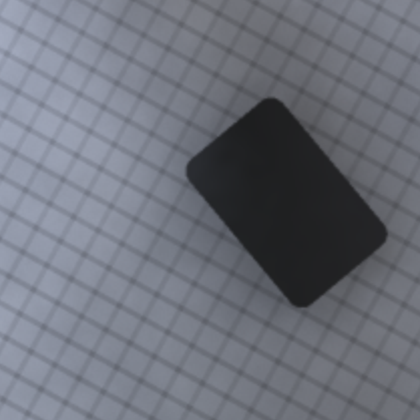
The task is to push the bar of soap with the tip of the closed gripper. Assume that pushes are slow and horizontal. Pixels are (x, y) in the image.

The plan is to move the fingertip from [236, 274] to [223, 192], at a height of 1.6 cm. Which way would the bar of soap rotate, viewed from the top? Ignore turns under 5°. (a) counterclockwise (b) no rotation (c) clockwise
c
